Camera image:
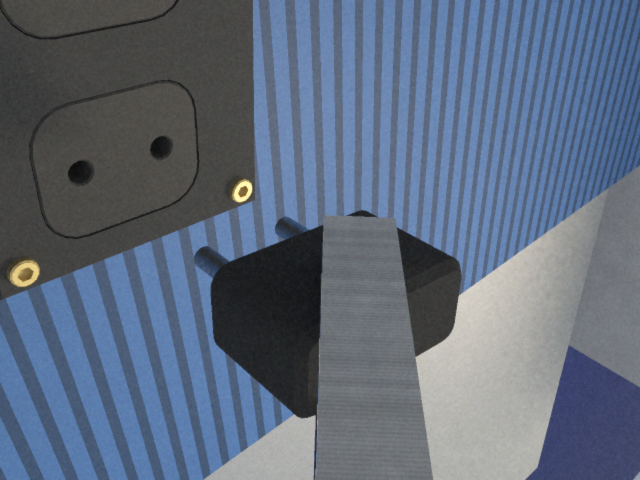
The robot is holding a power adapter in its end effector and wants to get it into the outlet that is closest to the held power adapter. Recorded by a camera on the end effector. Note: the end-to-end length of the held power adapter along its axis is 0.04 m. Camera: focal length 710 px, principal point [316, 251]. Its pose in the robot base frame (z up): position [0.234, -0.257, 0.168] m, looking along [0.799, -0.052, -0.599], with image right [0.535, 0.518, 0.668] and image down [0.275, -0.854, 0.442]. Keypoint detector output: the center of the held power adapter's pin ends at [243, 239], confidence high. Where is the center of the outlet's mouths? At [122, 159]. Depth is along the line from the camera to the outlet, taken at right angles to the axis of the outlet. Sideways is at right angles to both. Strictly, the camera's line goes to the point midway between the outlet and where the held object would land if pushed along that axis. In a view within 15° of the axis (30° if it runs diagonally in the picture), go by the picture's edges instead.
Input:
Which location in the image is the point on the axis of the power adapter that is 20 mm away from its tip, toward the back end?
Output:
[308, 284]

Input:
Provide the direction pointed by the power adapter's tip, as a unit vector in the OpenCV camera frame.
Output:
[-0.64, -0.41, 0.65]

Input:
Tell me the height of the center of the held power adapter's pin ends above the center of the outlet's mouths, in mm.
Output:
32.3 mm

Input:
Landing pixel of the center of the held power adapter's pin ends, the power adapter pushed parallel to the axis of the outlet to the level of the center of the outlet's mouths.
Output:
[156, 177]

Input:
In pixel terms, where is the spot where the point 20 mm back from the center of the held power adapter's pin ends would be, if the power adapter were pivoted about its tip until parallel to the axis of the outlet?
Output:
[310, 288]

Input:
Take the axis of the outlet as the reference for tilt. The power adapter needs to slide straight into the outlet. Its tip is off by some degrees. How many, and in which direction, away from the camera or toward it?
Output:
4 degrees, away from the camera.

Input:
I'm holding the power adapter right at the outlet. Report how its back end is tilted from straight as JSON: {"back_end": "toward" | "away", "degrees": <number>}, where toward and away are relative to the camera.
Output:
{"back_end": "toward", "degrees": 4}

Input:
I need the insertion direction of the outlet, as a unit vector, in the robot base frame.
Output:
[0.00, 0.00, -1.00]

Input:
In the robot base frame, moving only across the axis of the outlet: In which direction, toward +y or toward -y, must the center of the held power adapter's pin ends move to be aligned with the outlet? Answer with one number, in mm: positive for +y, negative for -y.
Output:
+0.2

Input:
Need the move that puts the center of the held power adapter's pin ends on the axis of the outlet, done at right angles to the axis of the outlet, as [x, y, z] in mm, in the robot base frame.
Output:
[-10.1, 0.2, 0.0]

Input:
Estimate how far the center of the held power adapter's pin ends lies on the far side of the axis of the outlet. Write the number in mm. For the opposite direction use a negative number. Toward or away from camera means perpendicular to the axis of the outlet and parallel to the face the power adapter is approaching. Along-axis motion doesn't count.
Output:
+10.0

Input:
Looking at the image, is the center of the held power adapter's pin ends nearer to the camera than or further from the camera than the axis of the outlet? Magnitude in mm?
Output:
Further, 10.0 mm

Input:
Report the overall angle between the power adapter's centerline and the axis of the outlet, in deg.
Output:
4°
